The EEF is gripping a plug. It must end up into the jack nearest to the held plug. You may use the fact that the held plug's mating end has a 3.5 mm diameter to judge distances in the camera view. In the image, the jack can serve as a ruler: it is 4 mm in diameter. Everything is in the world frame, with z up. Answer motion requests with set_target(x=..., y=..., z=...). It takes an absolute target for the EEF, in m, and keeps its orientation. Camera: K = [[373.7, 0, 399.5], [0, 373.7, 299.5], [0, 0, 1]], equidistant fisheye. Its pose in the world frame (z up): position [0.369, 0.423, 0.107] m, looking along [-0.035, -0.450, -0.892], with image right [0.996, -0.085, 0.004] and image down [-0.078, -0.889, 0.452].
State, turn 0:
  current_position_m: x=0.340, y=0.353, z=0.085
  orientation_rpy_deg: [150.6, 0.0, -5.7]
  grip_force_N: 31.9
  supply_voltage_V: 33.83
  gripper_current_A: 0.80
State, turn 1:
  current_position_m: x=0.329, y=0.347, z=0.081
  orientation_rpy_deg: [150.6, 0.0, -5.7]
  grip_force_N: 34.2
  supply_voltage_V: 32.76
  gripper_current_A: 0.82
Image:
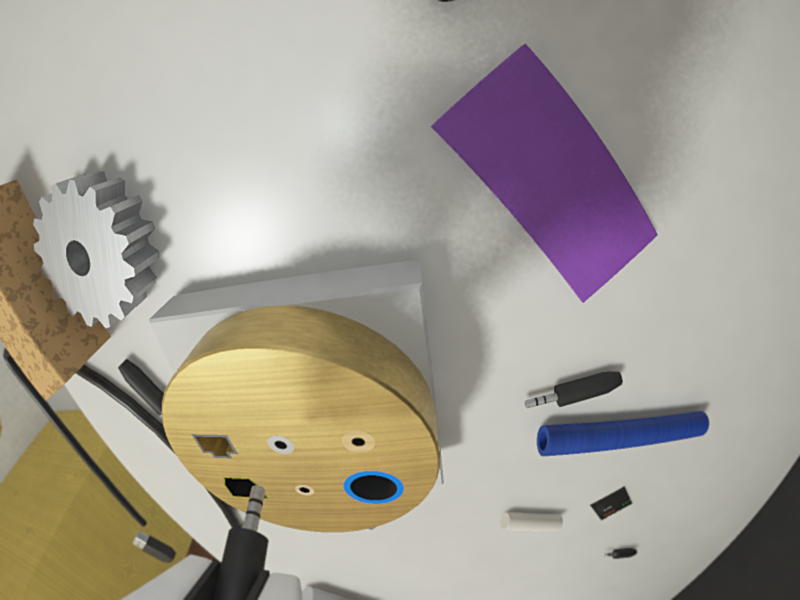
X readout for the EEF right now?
0.329

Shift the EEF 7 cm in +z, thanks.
set_target(x=0.329, y=0.347, z=0.151)

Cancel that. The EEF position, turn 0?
x=0.340, y=0.353, z=0.085

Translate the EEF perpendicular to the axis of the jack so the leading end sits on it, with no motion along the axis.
set_target(x=0.328, y=0.341, z=0.081)
